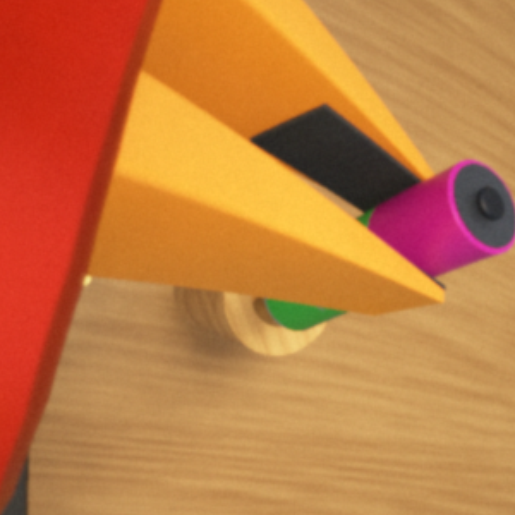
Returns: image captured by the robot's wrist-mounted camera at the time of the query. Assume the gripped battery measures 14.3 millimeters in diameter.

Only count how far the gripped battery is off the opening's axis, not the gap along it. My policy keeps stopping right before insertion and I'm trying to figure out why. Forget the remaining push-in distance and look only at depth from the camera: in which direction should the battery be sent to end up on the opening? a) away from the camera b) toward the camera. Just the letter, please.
a
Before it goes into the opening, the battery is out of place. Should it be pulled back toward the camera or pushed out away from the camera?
Pushed out
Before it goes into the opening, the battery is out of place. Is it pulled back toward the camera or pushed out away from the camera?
Pulled back
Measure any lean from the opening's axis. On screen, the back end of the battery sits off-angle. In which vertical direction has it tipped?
Up
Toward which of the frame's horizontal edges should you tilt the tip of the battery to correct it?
Toward the top edge
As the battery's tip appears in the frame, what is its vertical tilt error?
Tip tilted down
